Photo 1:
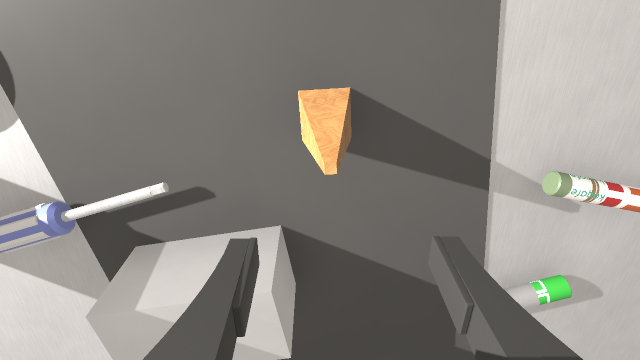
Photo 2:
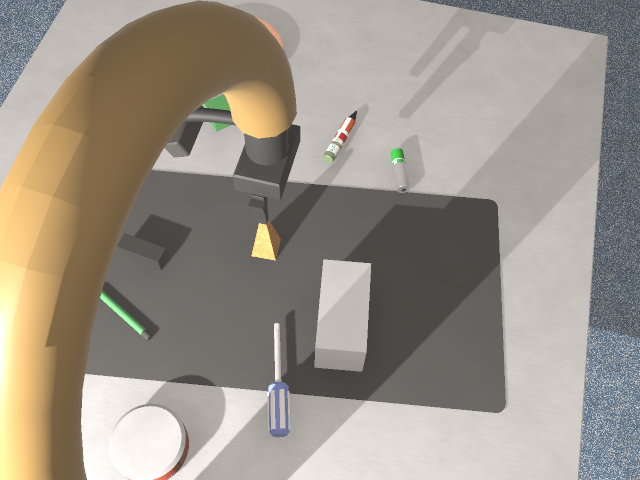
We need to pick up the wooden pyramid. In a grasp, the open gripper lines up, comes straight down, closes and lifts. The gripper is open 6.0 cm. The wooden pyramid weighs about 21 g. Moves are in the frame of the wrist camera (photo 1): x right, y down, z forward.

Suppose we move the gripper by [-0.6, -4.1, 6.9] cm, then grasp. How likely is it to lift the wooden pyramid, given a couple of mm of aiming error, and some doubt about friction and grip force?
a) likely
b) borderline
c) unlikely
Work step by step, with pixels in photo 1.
Open fingertips: [269, 149] and [380, 149]
Their height above the table: 4.6 cm
Way in: clear.
The fingers overlap it by 3.7 cm from their tips.
Width at the pads: 1.7 cm
Once gripped, the pads press on it about 10° from head-on.
Weight: about 21 g
Center of mass: [326, 126], 0.4 cm horizontally from the middle of where it's gripped
The pads can hold that.
Answer: a
